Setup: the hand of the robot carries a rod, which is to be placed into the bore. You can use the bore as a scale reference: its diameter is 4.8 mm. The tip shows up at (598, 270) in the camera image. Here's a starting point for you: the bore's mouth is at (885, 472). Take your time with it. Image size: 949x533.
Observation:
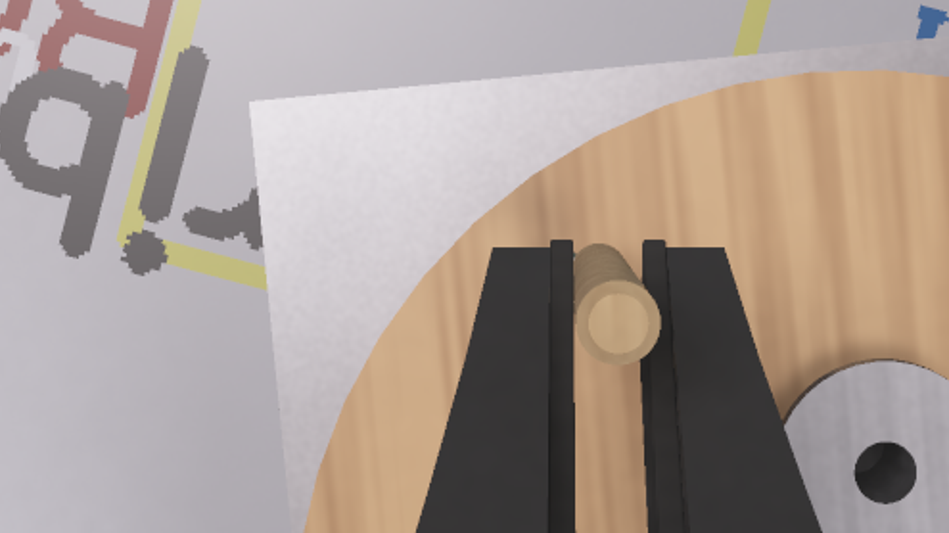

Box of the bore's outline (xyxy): [854, 441, 916, 503]
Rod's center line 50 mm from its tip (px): (615, 314)
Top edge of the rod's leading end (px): (598, 251)
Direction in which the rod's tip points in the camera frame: [0.00, -0.04, 1.00]

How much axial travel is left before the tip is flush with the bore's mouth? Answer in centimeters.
Hard to tell when looking along the axis: probably 0.00 to 1.60 cm. A side view would help.
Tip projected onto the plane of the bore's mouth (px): (598, 268)

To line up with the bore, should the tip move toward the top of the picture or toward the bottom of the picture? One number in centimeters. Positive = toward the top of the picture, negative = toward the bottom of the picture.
-1.56

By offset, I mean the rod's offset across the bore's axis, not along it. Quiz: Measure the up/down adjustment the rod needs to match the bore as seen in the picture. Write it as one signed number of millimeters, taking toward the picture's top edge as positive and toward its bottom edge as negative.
-15.6 mm

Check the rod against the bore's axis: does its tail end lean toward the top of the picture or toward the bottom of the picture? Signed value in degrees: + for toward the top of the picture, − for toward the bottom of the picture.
0.0

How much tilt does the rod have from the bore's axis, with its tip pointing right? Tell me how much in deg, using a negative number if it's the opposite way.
0.0

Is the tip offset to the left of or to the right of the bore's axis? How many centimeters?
Left, 2.20 cm
